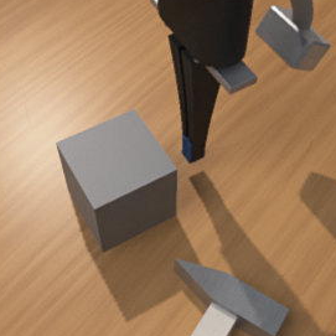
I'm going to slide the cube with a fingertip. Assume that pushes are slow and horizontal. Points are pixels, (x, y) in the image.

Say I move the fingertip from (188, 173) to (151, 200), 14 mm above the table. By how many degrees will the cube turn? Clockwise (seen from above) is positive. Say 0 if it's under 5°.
12
